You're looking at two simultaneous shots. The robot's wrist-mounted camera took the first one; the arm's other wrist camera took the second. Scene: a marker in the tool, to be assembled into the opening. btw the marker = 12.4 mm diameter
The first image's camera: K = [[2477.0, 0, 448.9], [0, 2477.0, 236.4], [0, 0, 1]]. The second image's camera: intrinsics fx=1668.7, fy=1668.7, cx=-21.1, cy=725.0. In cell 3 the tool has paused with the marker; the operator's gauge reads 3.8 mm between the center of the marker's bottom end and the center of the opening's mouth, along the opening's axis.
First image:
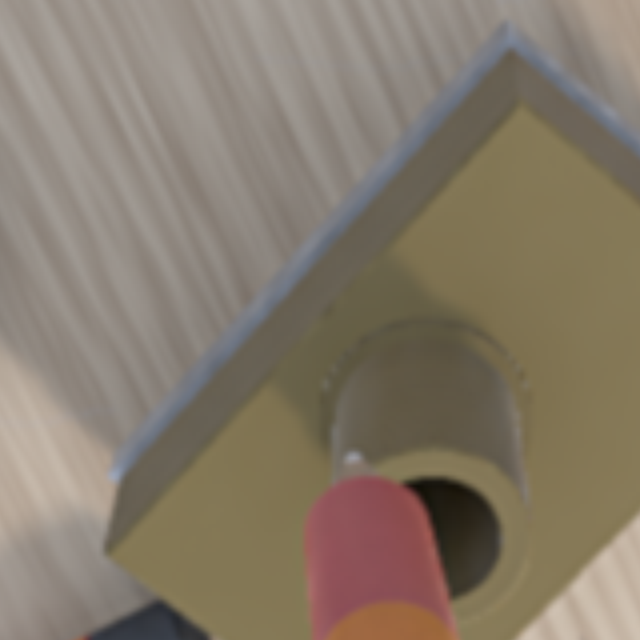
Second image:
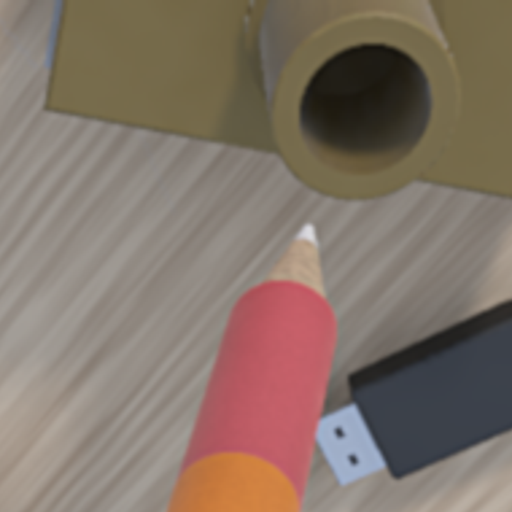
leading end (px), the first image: (353, 458)
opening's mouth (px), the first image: (432, 540)
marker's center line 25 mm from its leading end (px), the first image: (364, 526)
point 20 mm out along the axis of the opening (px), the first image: (436, 625)
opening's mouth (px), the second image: (364, 110)
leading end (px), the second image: (308, 229)
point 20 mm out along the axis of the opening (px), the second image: (380, 168)
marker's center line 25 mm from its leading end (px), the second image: (285, 318)
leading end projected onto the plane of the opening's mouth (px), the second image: (306, 218)
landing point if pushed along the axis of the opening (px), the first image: (353, 444)

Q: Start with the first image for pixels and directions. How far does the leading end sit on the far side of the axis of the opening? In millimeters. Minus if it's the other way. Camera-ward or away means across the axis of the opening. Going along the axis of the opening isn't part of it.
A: -11.9

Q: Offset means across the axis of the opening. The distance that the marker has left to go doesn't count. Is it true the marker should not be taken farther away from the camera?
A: No

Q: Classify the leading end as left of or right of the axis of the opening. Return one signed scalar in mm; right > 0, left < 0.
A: -8.6

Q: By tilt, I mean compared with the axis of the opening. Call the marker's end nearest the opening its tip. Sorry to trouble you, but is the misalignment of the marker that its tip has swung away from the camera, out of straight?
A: Yes

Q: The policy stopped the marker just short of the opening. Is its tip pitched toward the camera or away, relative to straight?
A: Its tip is pitched away from the camera.

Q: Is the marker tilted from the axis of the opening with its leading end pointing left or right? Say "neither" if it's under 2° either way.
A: left

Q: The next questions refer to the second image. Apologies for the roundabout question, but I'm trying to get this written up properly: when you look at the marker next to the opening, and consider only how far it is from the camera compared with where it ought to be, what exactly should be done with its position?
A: Move it closer to the camera

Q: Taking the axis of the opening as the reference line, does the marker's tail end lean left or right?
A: left

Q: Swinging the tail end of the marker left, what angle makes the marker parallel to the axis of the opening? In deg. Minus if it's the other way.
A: -9.5
